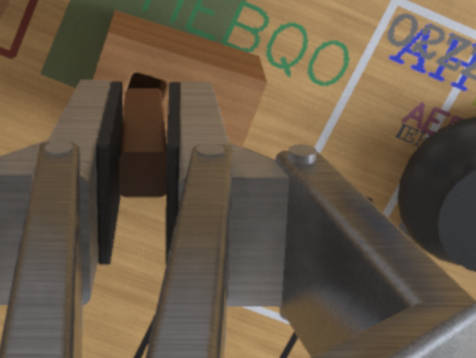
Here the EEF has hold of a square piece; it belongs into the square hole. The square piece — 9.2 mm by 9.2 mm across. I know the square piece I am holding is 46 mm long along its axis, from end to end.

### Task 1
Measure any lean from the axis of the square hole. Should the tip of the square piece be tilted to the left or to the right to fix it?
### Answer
The tip should be tilted to the right.
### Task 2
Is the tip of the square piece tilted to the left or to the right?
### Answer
The tip is tilted to the left.
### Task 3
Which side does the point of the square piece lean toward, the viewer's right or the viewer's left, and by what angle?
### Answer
The viewer's left, 2.0°
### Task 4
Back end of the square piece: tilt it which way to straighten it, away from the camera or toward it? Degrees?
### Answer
Away from the camera, 5.5°
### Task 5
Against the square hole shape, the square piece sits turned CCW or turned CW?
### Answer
CCW
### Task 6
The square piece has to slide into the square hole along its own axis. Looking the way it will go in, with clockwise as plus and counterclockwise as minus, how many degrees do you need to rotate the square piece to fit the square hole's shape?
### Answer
+17.5°
